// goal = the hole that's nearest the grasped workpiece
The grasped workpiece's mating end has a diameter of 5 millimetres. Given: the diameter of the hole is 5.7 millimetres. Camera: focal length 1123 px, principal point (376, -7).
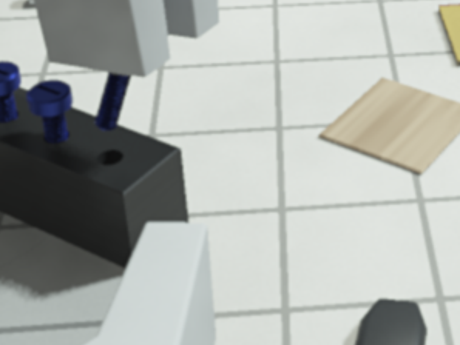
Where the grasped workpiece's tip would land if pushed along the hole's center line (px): (110, 154)
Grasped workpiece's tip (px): (105, 124)
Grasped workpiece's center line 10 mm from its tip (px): (116, 86)
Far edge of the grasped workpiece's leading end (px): (105, 117)
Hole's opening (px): (110, 157)
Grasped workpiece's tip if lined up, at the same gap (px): (105, 126)
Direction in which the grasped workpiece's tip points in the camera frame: [-0.33, 0.83, 0.45]

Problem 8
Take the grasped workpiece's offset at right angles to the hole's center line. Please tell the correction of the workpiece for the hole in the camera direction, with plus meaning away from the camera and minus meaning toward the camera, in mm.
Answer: -1.0 mm

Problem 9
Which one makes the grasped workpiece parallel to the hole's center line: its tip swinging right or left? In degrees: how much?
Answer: Right, 19°

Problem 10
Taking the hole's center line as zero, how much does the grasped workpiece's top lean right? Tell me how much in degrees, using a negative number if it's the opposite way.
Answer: 19
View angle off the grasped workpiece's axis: 53°
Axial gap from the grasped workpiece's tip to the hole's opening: 8.1 mm
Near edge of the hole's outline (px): (111, 165)
